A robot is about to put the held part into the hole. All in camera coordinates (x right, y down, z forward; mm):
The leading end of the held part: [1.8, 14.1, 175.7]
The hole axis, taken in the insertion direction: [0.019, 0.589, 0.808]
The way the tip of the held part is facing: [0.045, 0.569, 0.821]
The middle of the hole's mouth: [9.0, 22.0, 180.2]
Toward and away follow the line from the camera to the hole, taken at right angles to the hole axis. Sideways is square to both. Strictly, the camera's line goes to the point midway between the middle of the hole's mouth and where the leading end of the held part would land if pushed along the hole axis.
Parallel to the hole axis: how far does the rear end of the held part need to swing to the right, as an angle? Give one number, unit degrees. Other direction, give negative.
1
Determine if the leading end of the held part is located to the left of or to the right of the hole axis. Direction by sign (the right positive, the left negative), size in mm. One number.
-7.2
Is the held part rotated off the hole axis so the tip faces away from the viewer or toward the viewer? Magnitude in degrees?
Away, 1°
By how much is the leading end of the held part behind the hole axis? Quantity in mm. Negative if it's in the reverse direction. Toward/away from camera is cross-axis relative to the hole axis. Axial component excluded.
3.5
